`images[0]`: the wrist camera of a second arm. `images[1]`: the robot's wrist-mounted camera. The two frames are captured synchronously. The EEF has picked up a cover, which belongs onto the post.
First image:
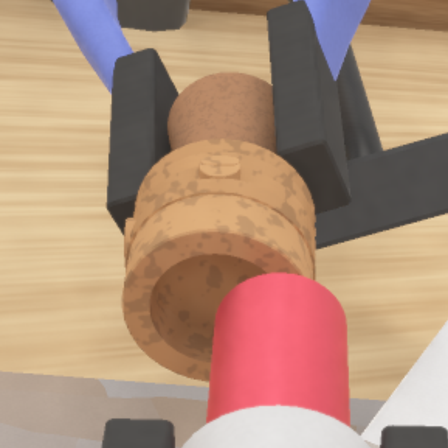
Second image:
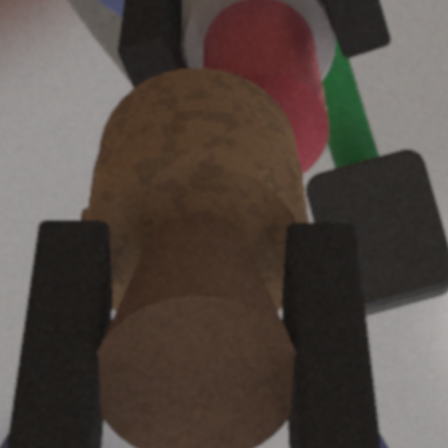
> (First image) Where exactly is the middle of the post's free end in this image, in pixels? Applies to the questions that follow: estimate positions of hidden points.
[281, 318]
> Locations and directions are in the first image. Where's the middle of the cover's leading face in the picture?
[217, 310]
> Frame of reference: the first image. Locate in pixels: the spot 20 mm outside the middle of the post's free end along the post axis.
[283, 238]
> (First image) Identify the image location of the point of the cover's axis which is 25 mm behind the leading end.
[225, 215]
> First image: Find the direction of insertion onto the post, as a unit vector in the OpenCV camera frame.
[0.04, 0.65, -0.76]
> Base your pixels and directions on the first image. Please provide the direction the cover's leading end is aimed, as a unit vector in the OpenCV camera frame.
[0.04, 0.65, -0.76]
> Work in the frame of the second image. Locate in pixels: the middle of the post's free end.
[266, 137]
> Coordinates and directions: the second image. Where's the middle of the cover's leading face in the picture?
[198, 156]
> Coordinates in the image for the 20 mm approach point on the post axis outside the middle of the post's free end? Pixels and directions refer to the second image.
[272, 207]
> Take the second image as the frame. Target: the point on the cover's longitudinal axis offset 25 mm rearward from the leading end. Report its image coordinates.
[197, 251]
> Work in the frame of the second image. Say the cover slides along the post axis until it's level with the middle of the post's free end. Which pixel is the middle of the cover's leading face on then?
[198, 136]
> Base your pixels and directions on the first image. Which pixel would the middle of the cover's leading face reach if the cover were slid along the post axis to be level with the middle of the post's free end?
[215, 335]
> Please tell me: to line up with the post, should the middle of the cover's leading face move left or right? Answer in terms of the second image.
right
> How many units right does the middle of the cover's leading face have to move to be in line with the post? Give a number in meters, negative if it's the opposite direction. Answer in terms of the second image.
+0.0097
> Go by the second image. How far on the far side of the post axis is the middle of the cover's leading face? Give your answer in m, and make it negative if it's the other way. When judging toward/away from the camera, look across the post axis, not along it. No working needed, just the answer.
-0.0004
